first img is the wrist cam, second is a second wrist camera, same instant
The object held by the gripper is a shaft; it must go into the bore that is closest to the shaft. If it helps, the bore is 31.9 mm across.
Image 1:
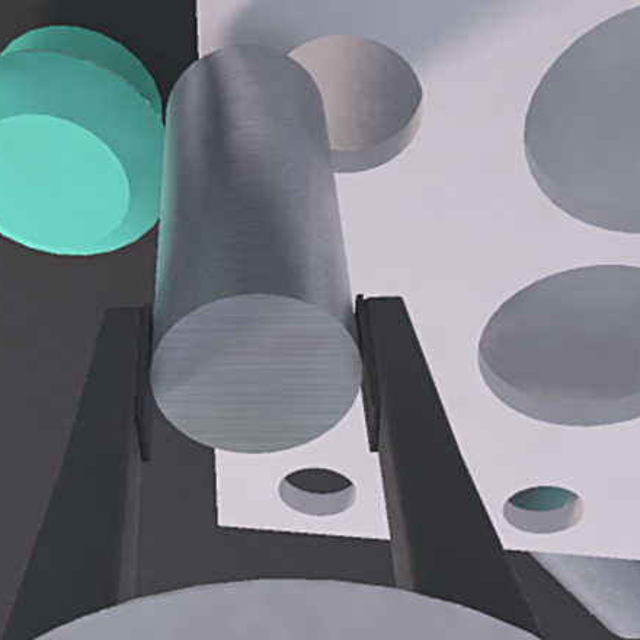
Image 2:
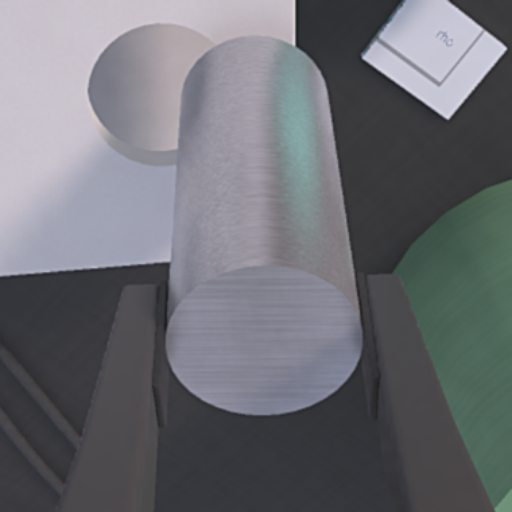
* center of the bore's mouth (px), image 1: [343, 107]
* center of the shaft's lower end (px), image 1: [245, 120]
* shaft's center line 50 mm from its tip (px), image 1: [251, 270]
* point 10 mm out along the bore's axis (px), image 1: [340, 137]
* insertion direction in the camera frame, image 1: [0.10, -0.75, 0.66]
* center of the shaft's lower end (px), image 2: [254, 106]
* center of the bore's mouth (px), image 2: [162, 97]
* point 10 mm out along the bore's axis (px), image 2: [166, 116]
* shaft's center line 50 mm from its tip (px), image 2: [260, 245]
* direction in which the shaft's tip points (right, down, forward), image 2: [-0.02, -0.68, 0.73]
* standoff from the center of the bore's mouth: 6.8 mm
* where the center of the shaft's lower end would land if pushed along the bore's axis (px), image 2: [249, 93]
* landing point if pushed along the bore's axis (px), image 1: [249, 100]
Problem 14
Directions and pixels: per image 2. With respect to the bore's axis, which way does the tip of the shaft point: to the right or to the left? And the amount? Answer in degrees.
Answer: right, 8 degrees
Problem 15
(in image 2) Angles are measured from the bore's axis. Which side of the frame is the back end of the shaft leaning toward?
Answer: Left
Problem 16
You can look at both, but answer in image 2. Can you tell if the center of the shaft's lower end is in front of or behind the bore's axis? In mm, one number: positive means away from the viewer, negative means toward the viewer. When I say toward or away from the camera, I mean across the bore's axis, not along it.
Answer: 4.7
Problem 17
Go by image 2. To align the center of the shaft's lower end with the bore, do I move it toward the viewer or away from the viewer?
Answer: toward
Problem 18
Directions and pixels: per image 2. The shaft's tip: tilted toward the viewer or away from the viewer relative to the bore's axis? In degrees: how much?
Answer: toward, 4 degrees
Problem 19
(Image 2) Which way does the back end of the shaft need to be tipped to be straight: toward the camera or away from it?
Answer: The back end needs to be tipped toward the camera.
